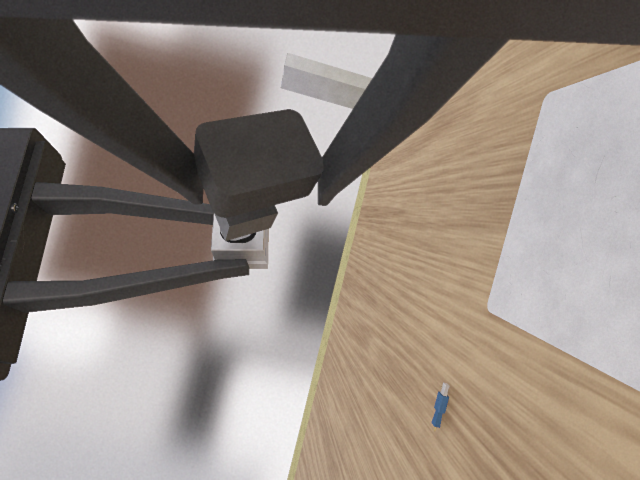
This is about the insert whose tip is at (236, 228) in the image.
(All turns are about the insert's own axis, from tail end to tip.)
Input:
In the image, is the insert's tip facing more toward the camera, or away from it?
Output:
Away

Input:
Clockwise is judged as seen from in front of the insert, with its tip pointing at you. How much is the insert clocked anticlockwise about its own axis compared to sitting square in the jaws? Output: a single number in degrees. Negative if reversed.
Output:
-23

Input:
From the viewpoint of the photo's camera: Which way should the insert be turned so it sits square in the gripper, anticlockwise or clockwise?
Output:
Clockwise
